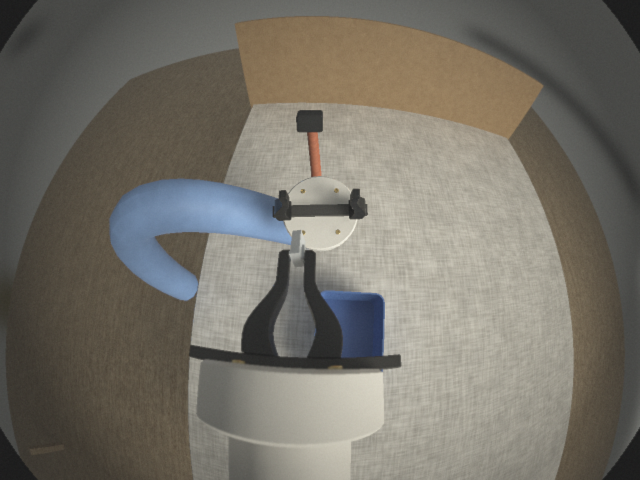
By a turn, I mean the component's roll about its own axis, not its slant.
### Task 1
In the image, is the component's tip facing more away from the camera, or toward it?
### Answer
away
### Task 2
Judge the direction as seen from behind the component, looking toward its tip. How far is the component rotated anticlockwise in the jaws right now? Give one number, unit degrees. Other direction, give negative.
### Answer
12.0
